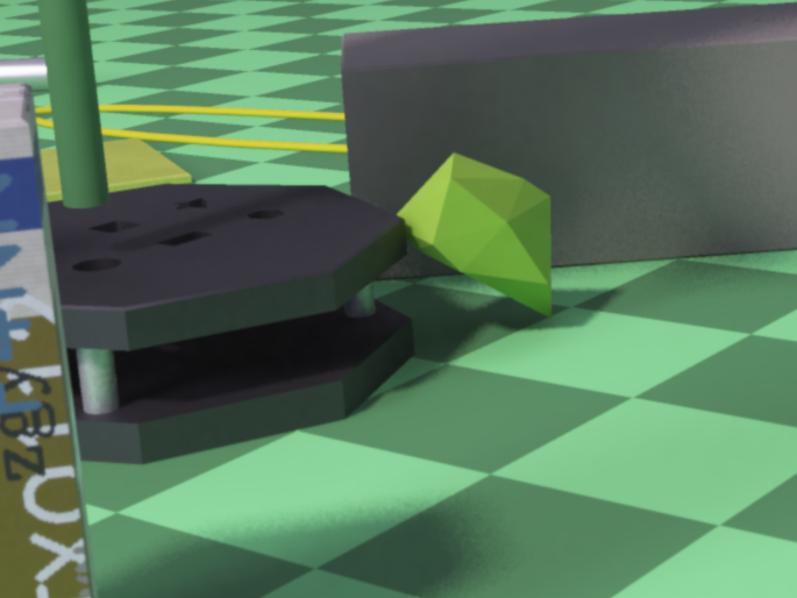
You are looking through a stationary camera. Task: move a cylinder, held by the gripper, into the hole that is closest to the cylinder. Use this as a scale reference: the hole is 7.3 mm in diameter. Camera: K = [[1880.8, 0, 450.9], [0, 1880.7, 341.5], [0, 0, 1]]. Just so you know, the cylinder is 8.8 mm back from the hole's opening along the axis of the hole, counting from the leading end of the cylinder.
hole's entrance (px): (97, 264)
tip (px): (86, 201)
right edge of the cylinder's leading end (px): (109, 199)
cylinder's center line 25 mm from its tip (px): (66, 35)
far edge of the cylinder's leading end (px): (85, 195)
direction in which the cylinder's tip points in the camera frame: [0.05, 0.93, 0.36]
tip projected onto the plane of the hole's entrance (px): (93, 258)

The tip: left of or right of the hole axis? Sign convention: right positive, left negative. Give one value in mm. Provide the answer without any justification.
-0.4

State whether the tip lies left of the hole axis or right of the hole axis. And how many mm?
left, 0.4 mm

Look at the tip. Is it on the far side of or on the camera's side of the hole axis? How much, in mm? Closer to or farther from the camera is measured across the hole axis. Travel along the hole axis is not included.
far side, 4.4 mm

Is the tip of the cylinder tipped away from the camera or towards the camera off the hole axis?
away
